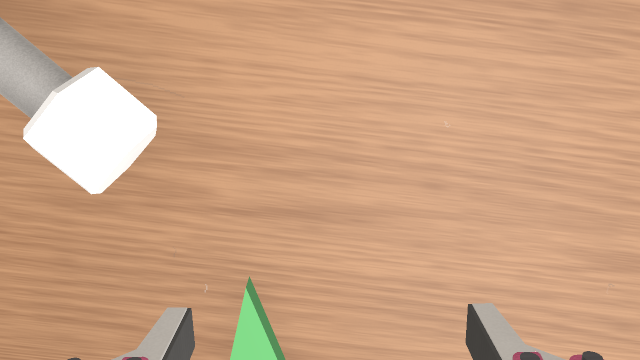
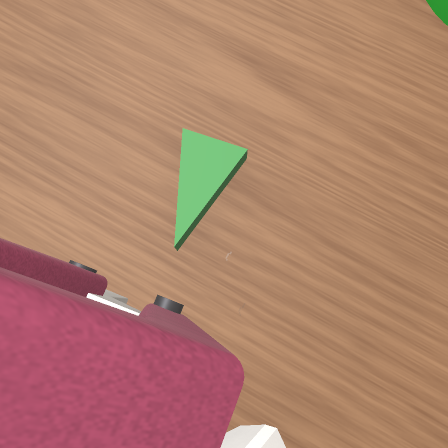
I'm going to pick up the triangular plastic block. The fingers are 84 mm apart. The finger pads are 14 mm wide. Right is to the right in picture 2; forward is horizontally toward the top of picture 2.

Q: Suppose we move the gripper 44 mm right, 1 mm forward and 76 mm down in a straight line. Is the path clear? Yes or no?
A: Yes
